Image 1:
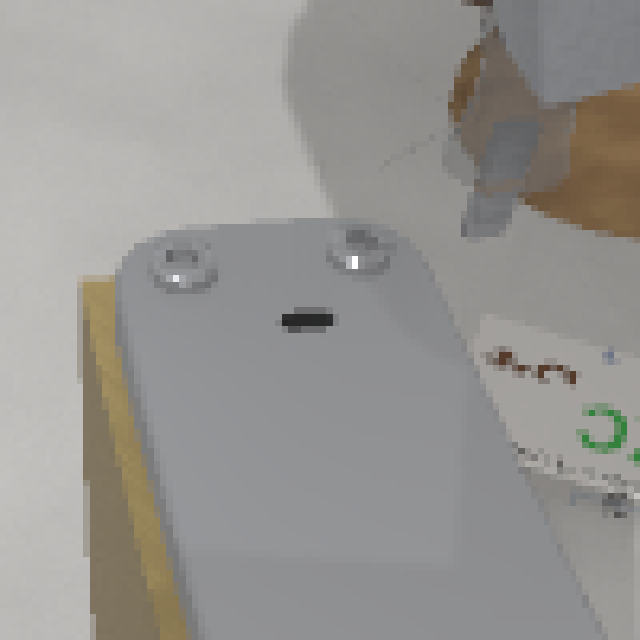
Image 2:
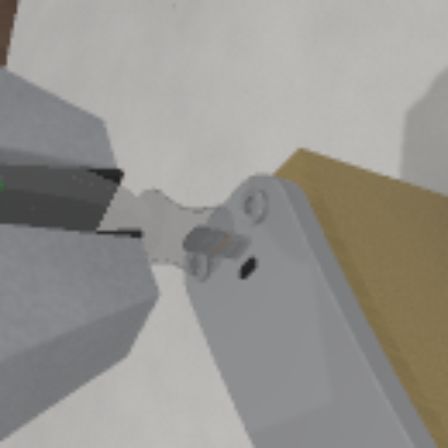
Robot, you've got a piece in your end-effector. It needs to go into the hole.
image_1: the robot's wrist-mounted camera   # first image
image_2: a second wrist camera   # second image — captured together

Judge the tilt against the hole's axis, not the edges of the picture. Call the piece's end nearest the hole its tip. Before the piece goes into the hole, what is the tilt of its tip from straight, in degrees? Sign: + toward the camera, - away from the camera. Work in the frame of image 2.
-4°
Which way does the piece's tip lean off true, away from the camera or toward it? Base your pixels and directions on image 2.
Away
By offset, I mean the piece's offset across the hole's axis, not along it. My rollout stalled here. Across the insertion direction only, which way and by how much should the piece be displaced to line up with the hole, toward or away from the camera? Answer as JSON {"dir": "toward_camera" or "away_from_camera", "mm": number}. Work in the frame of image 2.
{"dir": "away_from_camera", "mm": 11.3}
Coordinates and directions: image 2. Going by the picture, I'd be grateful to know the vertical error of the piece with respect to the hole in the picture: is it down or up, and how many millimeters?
Up, 2.5 mm
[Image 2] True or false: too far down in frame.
False
